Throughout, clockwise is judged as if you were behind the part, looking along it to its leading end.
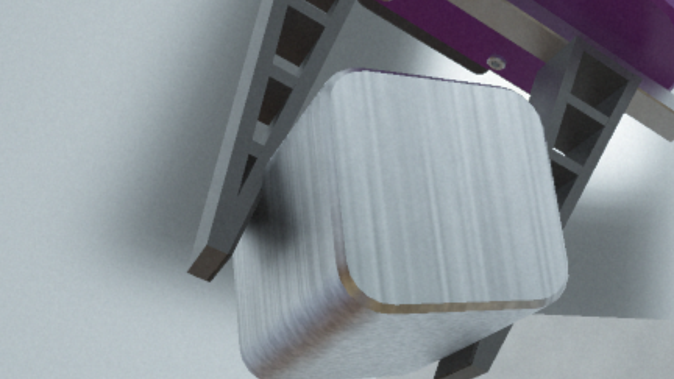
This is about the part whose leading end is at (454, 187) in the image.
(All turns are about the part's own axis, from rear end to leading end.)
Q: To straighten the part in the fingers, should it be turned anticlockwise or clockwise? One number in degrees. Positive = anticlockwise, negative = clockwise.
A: 27.3
